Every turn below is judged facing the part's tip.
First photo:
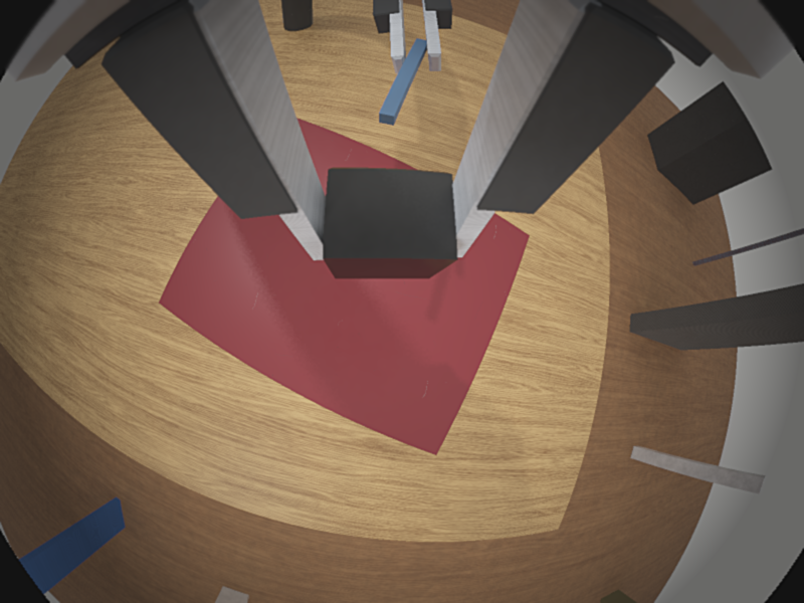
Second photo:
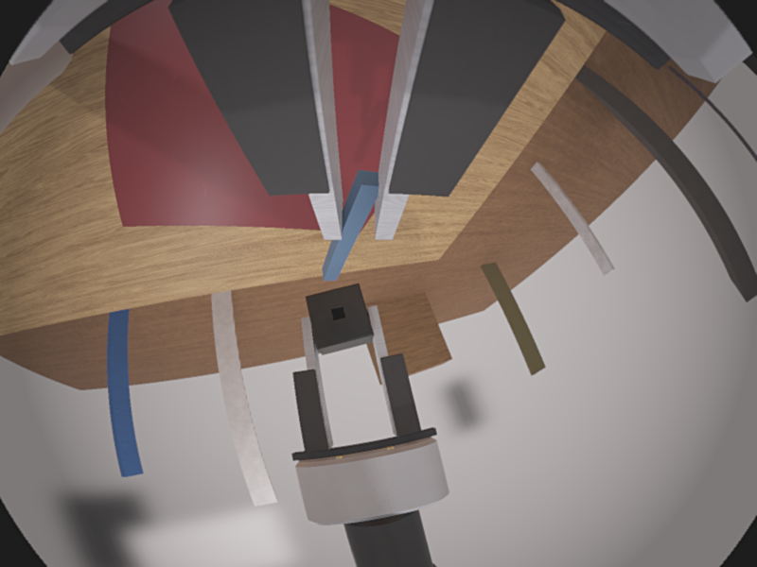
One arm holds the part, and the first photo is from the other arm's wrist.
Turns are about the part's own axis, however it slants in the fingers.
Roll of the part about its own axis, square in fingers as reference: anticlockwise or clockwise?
clockwise
